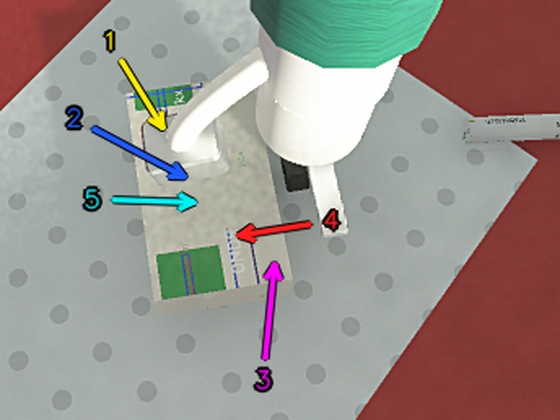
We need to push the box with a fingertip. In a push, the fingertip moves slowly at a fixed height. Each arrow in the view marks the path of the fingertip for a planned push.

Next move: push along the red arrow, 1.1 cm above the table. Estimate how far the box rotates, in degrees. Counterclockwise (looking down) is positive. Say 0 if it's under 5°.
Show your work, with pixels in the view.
The push goes from [309, 224] to [239, 235].
In the view, it goes mostly left.
The center of mass is at [205, 194]. Projected to the push's height, it's at [205, 199].
The push's line passes below the center of mass.
Pushing left, below the center of mass, turns it clockwise.
Answer: -15
